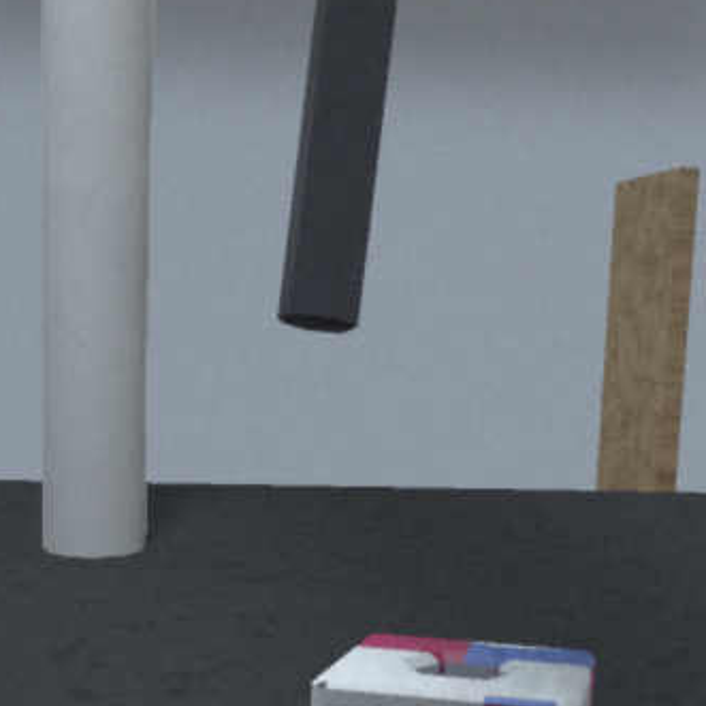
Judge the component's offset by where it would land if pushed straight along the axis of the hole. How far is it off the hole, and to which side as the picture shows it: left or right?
13 mm to the left

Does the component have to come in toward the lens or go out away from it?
in

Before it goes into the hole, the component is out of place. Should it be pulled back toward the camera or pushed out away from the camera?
Pulled back

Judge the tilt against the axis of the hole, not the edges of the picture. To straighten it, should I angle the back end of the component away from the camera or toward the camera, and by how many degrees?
Toward the camera, 7 degrees

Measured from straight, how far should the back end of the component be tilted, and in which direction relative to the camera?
7°, toward the camera

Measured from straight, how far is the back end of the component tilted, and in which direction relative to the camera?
7°, away from the camera

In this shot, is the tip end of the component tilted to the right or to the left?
It's tilted to the left.
